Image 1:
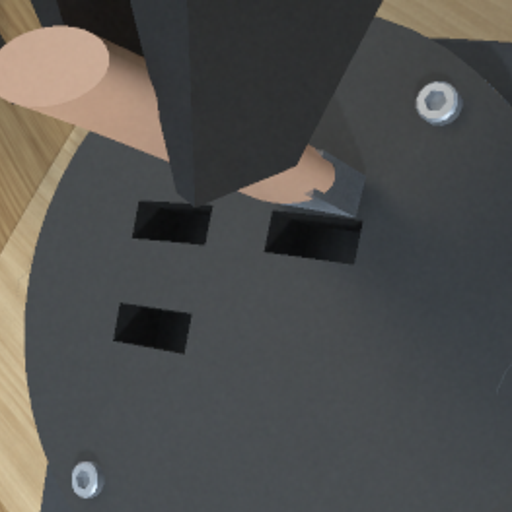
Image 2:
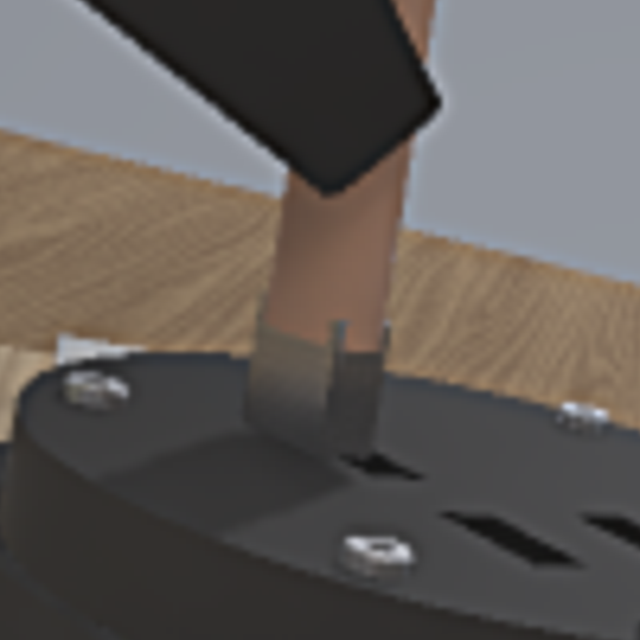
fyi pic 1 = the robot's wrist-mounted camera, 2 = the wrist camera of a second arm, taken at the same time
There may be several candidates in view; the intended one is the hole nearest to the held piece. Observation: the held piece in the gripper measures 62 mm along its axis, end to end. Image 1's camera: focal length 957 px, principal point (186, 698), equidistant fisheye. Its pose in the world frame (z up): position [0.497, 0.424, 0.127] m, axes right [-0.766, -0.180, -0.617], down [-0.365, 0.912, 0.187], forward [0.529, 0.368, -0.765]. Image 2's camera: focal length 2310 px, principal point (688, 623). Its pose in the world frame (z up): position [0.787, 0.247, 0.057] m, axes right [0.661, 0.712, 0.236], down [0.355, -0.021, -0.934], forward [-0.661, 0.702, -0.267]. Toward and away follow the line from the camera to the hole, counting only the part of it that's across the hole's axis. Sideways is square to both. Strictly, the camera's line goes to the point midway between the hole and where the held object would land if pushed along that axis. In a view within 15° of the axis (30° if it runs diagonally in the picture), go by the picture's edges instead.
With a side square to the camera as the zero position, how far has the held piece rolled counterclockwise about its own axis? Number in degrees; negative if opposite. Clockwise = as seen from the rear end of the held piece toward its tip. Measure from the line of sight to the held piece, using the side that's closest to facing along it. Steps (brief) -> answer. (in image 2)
Across its tip, its midline runs from (279, 439) to (329, 442)
Square to the camera, that would run from (275, 436) to (333, 445)
So it's rolled about 33° counterclockwise
So: 33

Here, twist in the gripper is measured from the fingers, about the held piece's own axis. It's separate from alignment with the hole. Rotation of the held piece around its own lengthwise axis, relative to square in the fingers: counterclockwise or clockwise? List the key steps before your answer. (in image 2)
Across its tip, its midline runs from (279, 439) to (329, 442)
Square in the fingers, that would run from (275, 436) to (333, 445)
So it's rolled about 25° counterclockwise
So: Counterclockwise

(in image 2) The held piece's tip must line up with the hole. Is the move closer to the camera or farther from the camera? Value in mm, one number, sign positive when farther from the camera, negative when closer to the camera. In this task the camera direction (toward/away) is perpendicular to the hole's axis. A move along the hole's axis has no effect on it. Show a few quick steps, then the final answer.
Image 2: tip at (304, 440), hole at (356, 454)
Image 1: tip at (316, 189), hole at (312, 236)
Let g be the gap along the axis, d the offset away from image 2's camera, and s the offset to the right in image 2
s ≈ -6.0 mm
In image 2 it looks 0.3 mm out along the axis: 0.97 g + 0.23 d = 0.3
In image 1 it looks 2.2 mm out along the axis: 0.55 g - 0.76 d + 0.34 s = 2.2
Solving: g = 1.4 mm, d = -4.6 mm
So: 4.6

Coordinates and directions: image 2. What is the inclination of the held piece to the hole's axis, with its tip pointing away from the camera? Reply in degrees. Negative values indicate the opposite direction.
-3

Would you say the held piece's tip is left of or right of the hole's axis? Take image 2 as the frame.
Left

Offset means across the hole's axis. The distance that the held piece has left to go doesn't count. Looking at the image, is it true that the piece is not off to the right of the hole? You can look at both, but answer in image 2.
Yes

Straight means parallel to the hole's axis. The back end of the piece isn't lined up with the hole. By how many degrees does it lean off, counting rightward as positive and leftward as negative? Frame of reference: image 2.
-2°

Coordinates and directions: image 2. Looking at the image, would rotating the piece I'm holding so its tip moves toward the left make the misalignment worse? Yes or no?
No

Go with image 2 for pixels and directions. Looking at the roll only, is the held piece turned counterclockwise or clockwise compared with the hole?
Clockwise
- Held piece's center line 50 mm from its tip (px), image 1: (114, 94)
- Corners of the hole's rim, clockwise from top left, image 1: (272, 210), (363, 220), (354, 265), (263, 252)
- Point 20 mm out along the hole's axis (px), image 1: (239, 208)
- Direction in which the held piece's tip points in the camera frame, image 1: [0.57, -0.21, 0.80]
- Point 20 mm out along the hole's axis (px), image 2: (392, 283)
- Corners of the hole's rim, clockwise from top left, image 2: (289, 431), (340, 433), (425, 478), (373, 477)
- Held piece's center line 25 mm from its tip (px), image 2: (339, 218)
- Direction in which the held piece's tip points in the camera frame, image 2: [-0.19, 0.95, 0.23]
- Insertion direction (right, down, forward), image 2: [-0.24, 0.93, 0.27]
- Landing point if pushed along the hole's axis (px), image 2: (301, 452)
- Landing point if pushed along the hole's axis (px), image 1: (320, 192)
